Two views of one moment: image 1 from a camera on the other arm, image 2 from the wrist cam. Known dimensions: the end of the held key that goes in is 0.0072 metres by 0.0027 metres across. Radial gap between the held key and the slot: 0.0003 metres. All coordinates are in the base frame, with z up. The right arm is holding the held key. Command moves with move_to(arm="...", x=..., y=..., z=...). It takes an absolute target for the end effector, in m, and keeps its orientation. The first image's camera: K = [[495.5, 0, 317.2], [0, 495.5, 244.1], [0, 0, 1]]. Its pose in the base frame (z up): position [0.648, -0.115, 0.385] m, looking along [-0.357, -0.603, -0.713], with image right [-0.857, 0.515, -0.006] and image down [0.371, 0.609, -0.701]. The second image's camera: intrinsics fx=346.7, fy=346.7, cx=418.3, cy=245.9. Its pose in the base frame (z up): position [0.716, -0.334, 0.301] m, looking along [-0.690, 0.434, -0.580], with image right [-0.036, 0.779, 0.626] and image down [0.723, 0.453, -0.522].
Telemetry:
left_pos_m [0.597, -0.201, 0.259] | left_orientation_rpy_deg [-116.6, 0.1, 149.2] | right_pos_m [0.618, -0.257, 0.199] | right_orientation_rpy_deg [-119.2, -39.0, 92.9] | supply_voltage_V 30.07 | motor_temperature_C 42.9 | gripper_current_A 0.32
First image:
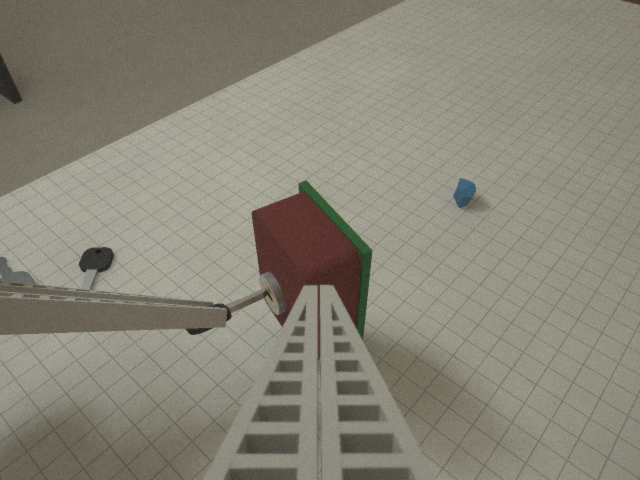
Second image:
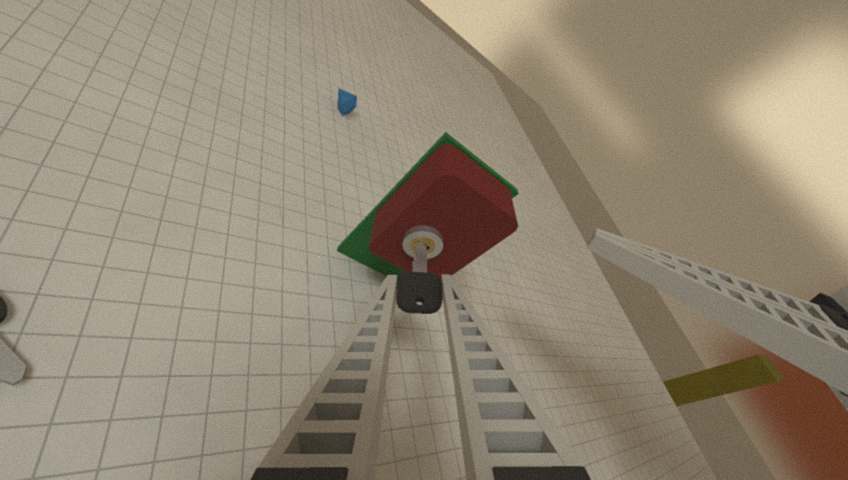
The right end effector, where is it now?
[0.618, -0.257, 0.199]

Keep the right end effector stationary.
move_to(arm="right", x=0.618, y=-0.257, z=0.199)

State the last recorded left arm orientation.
[-116.6, 0.1, 149.2]
